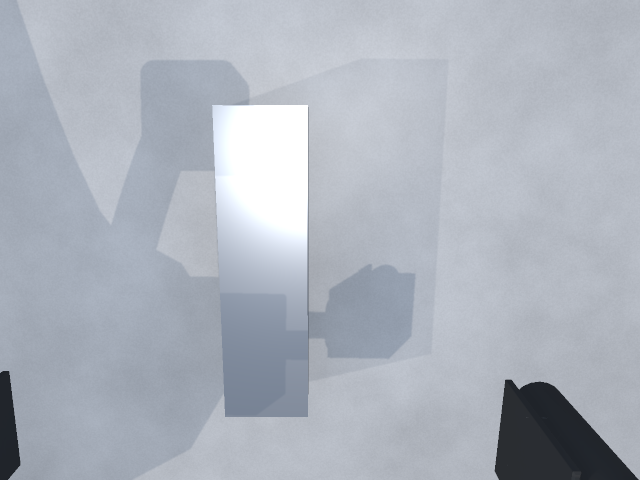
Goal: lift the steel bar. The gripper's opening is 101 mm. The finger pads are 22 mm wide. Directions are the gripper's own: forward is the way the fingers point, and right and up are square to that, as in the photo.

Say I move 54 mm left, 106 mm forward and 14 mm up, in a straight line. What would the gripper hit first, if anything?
The steel bar

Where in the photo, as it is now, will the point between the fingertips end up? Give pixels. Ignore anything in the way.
(150, 238)
